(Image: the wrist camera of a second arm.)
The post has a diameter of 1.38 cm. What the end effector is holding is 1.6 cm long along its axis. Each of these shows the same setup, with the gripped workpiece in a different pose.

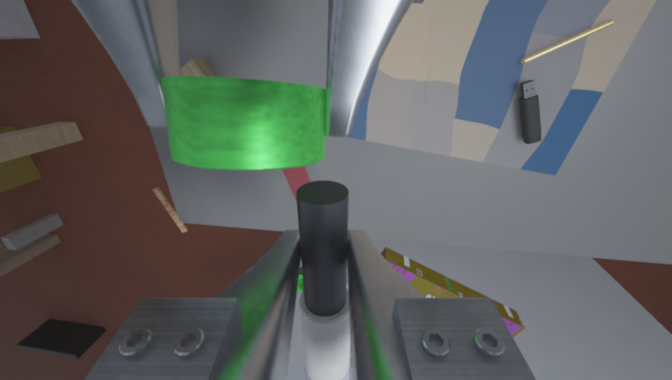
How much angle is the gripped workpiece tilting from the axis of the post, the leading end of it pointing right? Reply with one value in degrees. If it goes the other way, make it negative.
-5
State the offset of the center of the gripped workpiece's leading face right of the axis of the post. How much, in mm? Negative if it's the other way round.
-16.4
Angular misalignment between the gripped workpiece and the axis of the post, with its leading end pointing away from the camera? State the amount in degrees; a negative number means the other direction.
-10

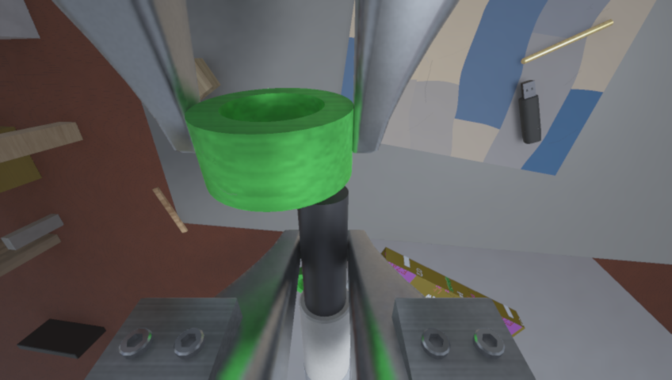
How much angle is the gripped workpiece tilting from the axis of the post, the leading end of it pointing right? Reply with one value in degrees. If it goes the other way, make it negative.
1
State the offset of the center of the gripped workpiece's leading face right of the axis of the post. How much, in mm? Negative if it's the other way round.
-10.0
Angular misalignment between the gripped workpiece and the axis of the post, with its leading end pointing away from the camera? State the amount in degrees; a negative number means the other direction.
5

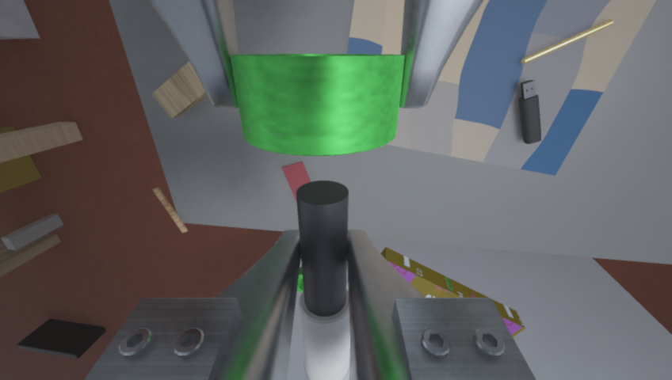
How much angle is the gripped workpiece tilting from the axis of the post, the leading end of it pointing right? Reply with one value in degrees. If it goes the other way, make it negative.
0
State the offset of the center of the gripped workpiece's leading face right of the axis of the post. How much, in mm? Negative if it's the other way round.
0.0
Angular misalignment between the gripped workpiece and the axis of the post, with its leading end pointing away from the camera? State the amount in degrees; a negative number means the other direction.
0
